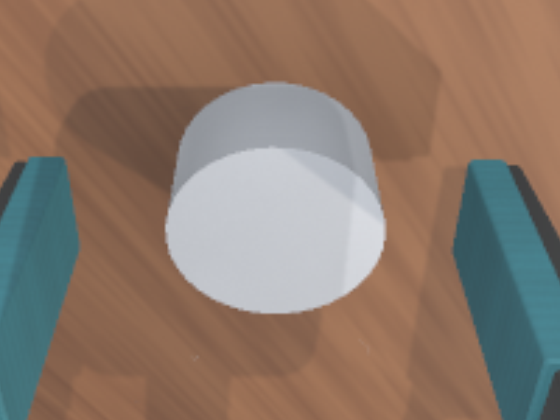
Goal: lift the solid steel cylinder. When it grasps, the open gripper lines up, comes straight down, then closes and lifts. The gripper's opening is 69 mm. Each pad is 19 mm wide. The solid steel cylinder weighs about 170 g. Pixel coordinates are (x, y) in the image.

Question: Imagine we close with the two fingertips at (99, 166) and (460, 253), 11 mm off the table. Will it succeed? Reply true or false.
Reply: true
